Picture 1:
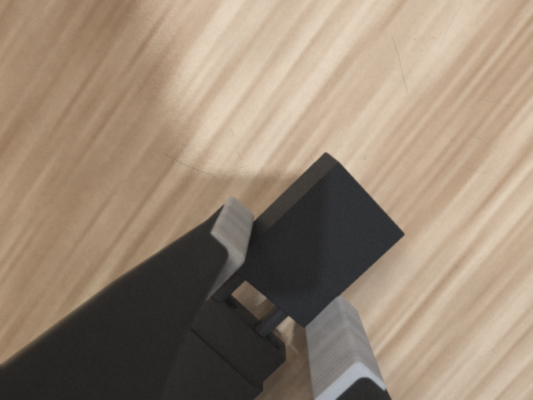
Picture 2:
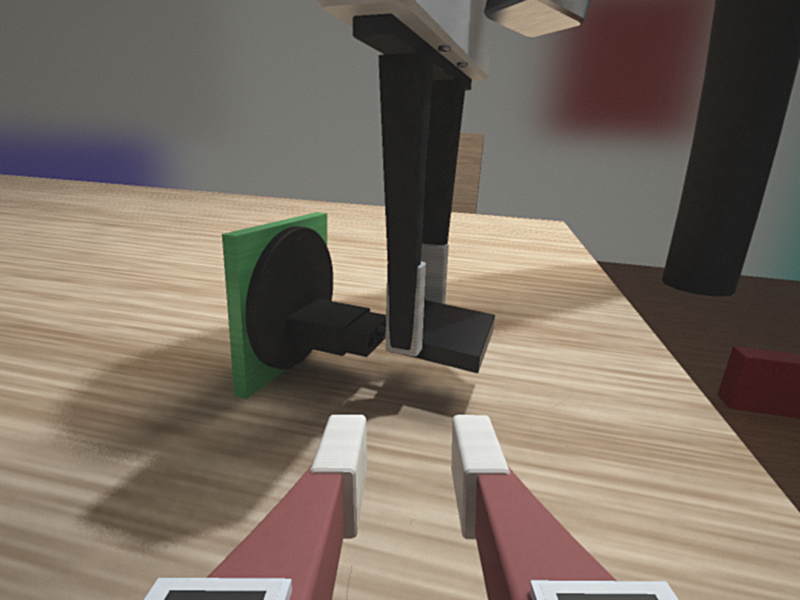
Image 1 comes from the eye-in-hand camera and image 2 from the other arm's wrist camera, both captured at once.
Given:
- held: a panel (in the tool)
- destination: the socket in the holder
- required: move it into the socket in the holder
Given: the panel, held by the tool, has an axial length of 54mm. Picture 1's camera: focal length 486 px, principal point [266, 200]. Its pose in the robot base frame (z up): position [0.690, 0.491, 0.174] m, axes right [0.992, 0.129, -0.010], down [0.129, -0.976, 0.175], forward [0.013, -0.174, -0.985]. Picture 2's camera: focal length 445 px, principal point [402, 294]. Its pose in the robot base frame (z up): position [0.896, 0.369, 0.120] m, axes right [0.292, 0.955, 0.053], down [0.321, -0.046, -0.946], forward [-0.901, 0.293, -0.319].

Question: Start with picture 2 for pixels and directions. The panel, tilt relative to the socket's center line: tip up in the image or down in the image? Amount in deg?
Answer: 2.2 deg up
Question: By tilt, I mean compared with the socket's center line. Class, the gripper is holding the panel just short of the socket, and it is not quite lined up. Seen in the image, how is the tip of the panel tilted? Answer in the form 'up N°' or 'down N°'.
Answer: up 2.2°
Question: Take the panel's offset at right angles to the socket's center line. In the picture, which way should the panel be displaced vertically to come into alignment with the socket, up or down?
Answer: Down
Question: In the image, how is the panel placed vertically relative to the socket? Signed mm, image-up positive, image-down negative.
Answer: +8.7 mm
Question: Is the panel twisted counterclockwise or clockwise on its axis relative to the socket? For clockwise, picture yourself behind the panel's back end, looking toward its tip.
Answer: counterclockwise
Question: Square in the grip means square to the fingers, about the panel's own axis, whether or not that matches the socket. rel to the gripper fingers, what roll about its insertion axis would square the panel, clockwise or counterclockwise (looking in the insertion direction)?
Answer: clockwise
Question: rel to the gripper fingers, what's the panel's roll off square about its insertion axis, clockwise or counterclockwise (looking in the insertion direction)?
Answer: counterclockwise
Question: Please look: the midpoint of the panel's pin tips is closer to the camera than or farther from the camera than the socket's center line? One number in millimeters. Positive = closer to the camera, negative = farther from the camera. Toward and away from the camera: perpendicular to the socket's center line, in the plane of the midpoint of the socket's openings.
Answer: -2.9
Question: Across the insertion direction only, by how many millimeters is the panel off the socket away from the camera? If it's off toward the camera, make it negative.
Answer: +2.9 mm
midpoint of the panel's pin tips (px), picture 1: [237, 315]
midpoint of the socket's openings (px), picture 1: [251, 320]
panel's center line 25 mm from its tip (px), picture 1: [295, 260]
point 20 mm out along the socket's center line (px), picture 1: [294, 278]
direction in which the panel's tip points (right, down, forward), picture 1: [-0.71, 0.69, 0.10]
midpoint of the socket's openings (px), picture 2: [378, 335]
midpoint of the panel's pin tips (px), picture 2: [384, 319]
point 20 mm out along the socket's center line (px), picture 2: [415, 342]
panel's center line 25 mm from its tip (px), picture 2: [430, 329]
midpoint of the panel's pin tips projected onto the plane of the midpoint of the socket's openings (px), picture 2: [383, 319]
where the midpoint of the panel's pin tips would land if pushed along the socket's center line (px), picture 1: [235, 316]
